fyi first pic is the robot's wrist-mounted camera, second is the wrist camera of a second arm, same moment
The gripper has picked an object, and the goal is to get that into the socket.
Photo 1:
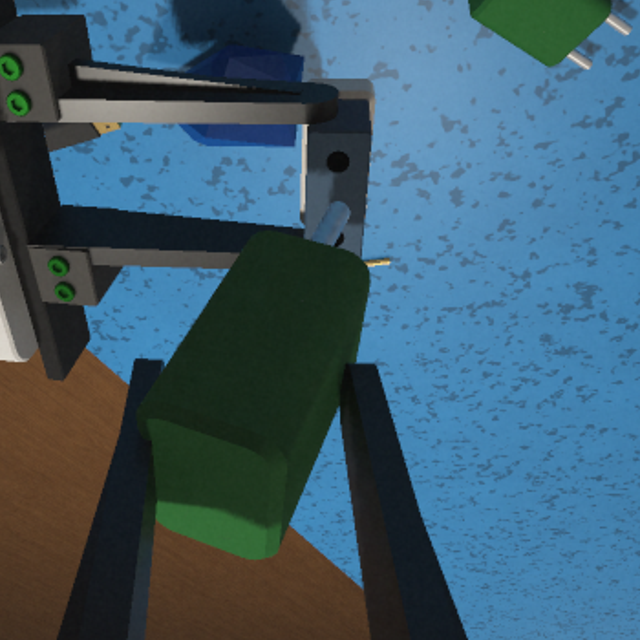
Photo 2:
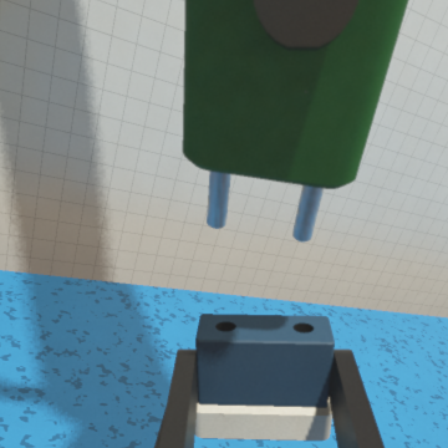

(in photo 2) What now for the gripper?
Swing the object's tail end 6 deg to the left and 17 deg further from the camera, pivoting on its tip. Turn it 4 deg anticlockwise, as seen from its tail end. Move the object 2.0 mm to the right. Then push it straight in.

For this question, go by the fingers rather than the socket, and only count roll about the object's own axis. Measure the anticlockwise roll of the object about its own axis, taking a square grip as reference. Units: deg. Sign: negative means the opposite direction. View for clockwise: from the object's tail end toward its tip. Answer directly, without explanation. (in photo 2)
1
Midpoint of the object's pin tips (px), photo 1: x=334, y=249
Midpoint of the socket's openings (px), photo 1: x=335, y=201
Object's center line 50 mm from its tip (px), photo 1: x=239, y=430
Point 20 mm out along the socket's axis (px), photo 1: x=335, y=246
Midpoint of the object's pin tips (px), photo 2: x=258, y=230
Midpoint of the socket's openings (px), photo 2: x=264, y=327
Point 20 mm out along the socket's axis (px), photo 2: x=267, y=249
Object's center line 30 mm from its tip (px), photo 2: x=280, y=89
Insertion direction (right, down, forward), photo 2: [0.00, 0.86, 0.52]
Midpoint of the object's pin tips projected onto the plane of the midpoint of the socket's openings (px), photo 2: x=256, y=327
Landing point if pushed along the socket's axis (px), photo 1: x=334, y=193

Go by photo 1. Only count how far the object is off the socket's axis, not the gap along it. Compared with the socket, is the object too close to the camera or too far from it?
Too close
